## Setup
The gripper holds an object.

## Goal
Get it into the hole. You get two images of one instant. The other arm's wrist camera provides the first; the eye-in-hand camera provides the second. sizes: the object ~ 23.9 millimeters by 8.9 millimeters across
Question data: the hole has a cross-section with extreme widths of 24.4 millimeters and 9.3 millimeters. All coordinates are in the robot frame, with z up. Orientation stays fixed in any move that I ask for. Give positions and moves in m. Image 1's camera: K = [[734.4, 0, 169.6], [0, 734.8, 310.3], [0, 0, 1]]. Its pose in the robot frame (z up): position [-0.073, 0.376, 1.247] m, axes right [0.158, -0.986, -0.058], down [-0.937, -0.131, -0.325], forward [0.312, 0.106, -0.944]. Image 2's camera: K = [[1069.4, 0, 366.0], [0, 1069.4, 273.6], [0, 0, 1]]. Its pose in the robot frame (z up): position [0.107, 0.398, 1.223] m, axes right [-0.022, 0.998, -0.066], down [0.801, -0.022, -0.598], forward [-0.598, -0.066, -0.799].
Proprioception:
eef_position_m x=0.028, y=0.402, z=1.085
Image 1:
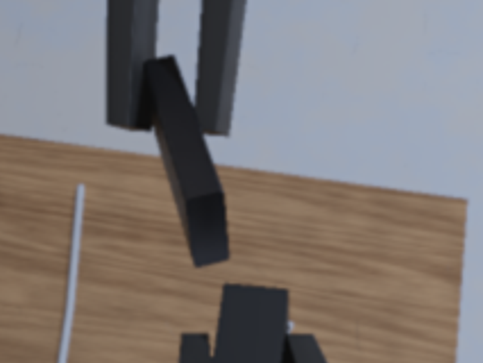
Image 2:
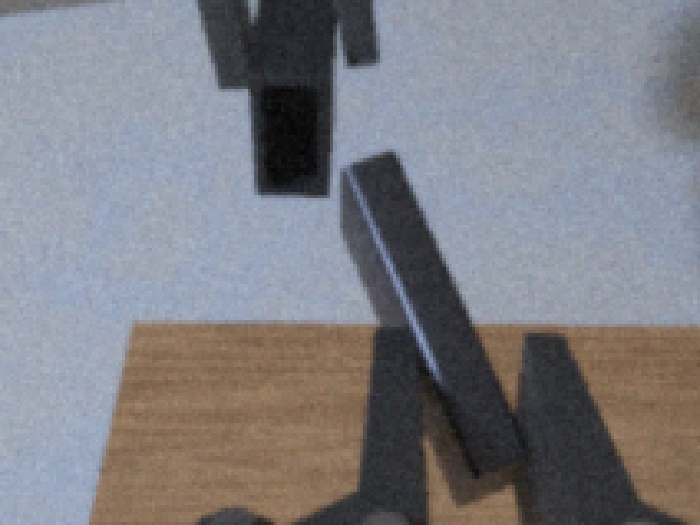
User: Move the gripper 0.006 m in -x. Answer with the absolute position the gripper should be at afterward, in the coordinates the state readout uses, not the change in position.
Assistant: x=0.022, y=0.402, z=1.085
